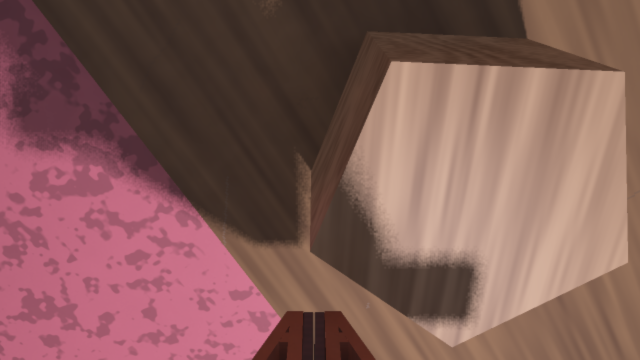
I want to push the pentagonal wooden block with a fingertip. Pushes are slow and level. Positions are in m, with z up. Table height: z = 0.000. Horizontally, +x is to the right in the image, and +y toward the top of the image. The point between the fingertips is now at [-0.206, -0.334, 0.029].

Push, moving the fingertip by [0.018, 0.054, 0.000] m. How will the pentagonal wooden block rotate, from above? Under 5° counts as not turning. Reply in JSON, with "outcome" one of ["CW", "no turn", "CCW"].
{"outcome": "CW"}
